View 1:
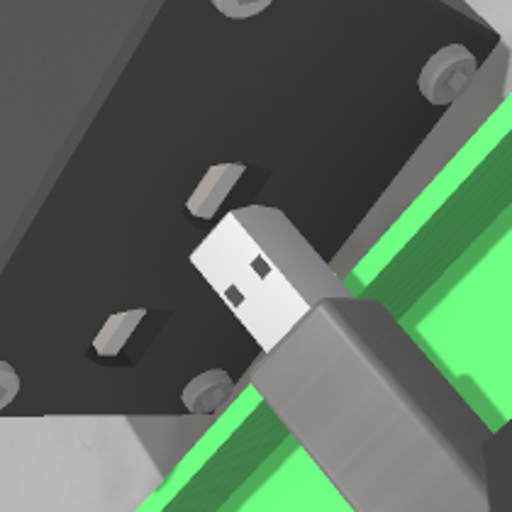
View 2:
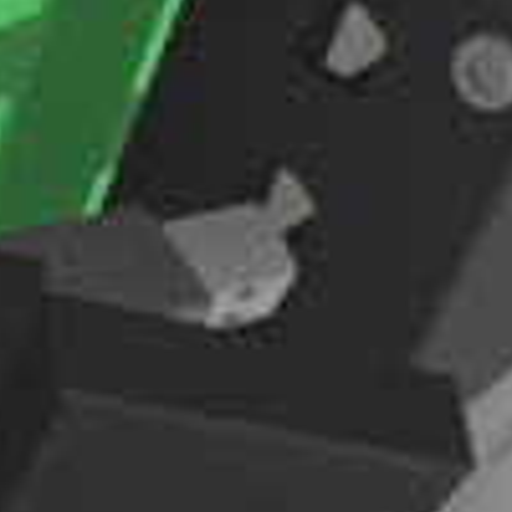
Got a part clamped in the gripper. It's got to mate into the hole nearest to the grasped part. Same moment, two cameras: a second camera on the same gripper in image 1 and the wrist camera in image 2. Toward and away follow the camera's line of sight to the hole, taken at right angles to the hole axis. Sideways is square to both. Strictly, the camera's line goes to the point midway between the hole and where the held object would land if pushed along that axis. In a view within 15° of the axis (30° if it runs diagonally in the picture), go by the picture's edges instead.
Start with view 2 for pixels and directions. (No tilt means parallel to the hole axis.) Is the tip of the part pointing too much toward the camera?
Yes

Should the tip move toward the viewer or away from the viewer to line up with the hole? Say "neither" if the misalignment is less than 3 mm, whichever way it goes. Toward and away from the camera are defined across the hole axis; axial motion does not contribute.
neither

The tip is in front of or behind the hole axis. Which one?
In front

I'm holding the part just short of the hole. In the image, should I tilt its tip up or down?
Up

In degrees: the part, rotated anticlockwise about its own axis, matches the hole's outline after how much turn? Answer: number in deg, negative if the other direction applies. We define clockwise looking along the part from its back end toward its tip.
6

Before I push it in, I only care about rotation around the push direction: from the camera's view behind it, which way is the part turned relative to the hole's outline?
Clockwise

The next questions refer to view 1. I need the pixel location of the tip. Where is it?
(229, 236)

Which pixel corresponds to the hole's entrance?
(223, 197)

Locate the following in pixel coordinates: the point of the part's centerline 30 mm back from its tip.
(446, 496)

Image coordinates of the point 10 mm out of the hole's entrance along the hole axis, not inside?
(278, 268)

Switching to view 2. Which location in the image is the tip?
(262, 261)

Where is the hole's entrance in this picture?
(273, 205)

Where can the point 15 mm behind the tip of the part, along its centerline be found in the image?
(131, 296)

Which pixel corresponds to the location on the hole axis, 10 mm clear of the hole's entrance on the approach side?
(205, 245)

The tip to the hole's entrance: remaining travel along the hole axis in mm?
6.6 mm

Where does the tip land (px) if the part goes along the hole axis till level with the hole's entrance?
(306, 234)

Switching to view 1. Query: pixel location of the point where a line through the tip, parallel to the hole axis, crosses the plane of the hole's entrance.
(193, 188)
